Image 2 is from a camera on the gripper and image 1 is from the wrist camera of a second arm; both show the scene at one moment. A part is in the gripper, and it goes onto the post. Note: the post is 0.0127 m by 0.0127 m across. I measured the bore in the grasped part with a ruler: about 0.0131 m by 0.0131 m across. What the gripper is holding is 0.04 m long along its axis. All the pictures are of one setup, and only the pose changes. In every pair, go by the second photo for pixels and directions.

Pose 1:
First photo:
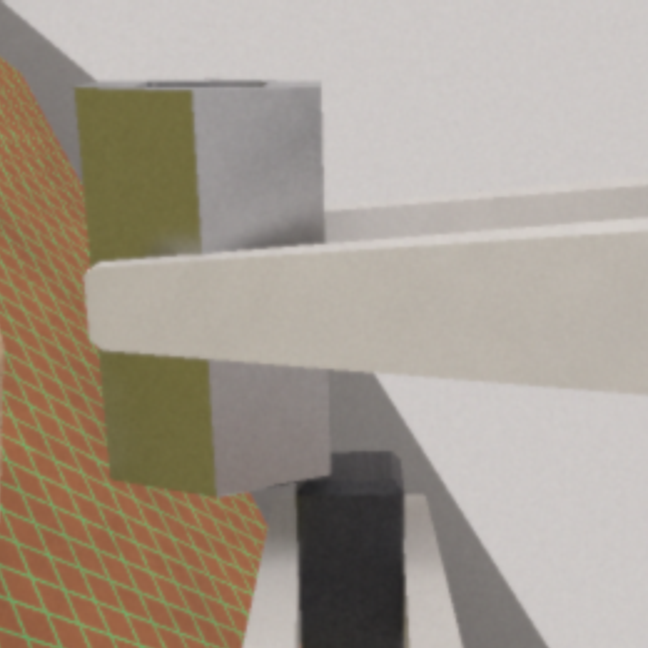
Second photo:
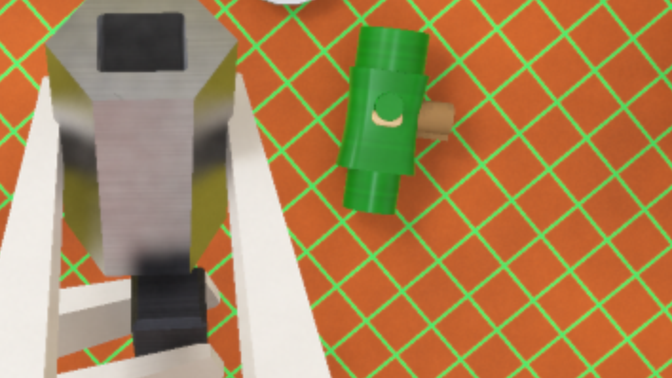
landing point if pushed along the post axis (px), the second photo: [146, 227]

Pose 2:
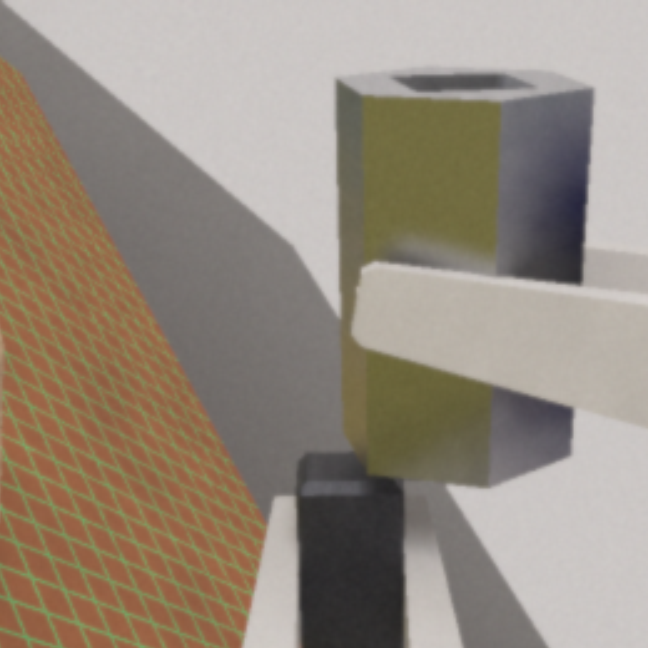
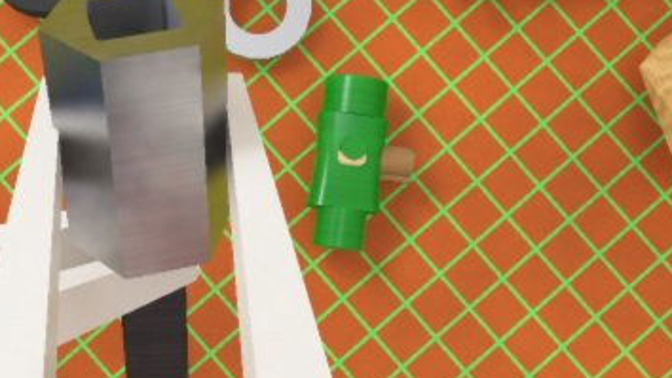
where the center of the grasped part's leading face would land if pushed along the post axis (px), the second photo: [152, 236]

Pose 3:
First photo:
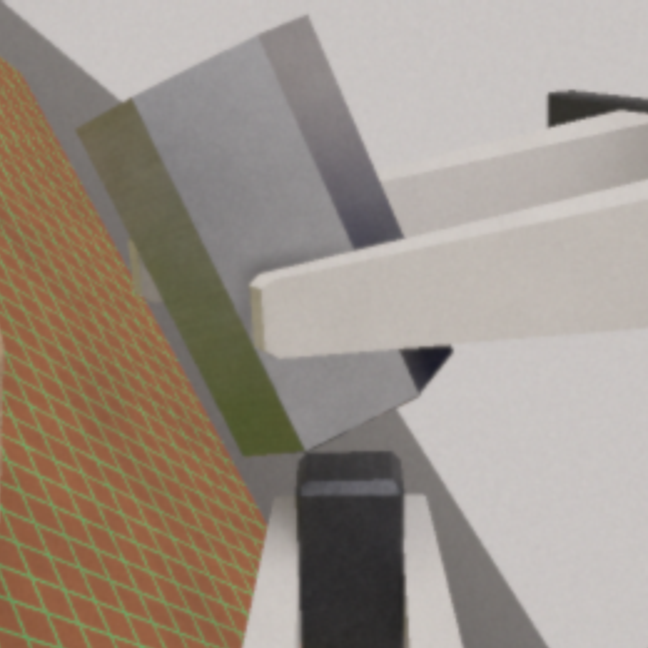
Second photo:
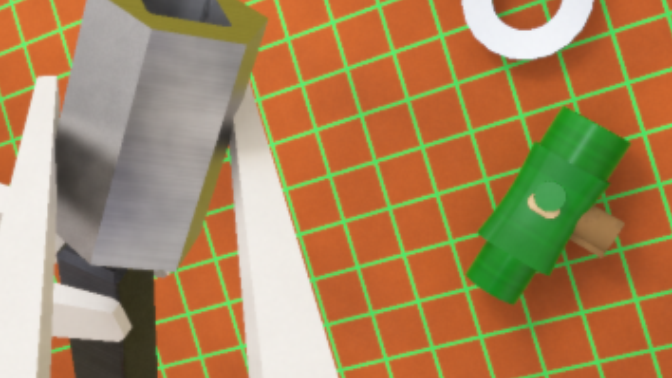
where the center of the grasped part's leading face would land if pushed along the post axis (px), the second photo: [122, 249]

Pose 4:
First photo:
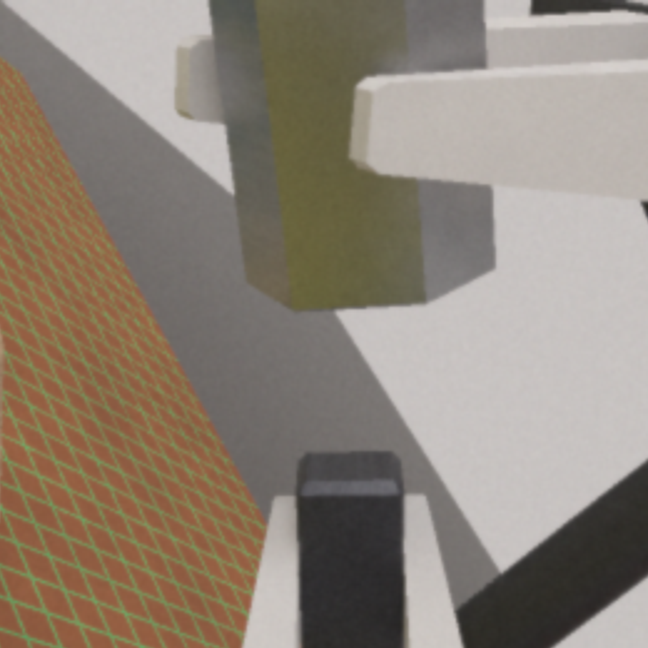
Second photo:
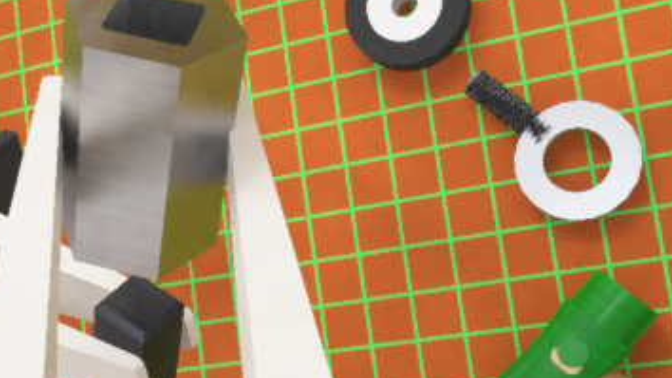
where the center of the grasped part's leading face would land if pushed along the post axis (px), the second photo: [130, 310]

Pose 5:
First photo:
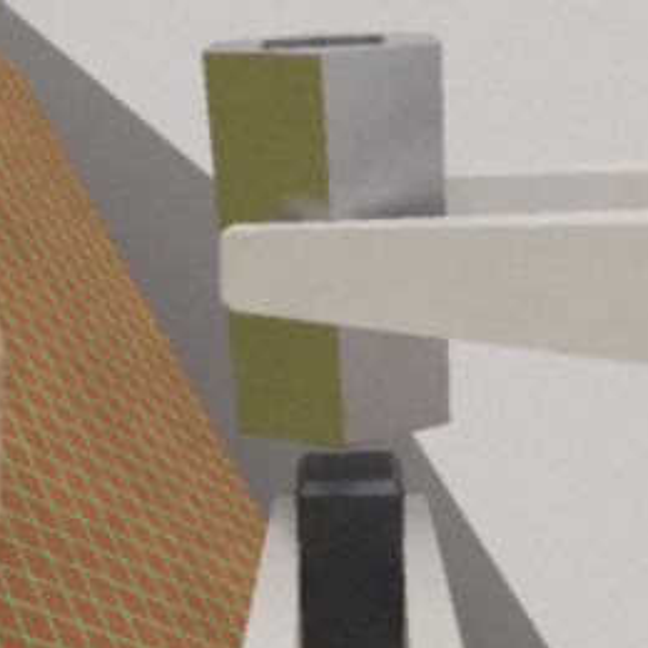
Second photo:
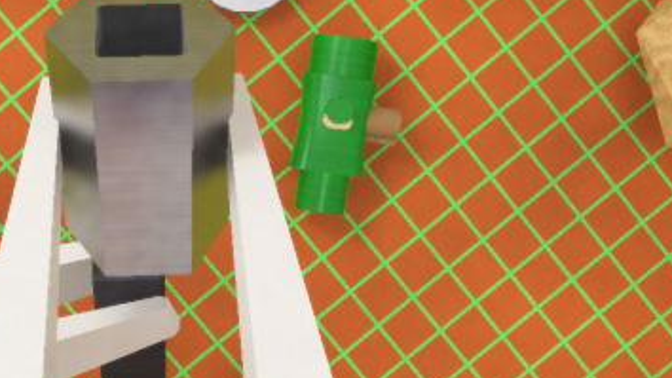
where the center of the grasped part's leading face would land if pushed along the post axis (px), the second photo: [148, 245]
